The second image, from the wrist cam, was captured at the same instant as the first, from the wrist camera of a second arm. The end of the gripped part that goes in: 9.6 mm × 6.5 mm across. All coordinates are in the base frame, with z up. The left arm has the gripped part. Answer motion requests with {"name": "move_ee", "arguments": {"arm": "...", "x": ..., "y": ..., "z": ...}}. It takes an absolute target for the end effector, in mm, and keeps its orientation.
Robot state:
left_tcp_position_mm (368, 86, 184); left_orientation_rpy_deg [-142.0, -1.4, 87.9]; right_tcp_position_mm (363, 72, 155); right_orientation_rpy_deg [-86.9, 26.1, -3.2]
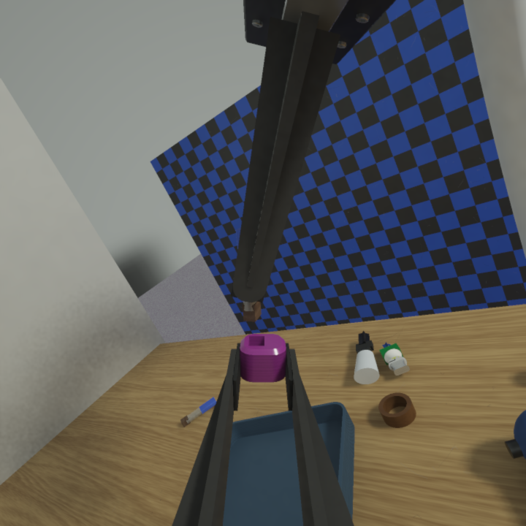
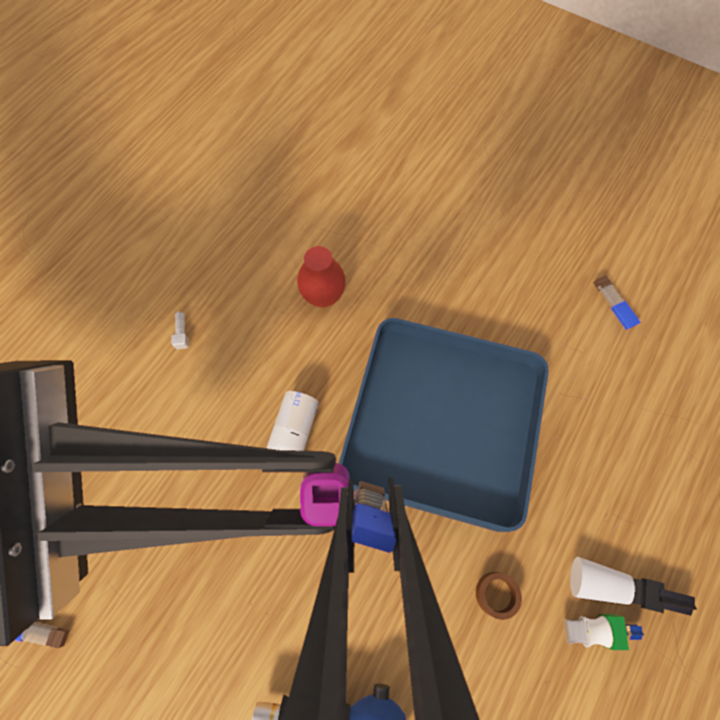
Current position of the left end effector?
(368, 86, 184)
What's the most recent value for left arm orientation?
[-142.0, -1.4, 87.9]
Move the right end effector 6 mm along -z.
{"name": "move_ee", "arguments": {"arm": "right", "x": 363, "y": 72, "z": 149}}
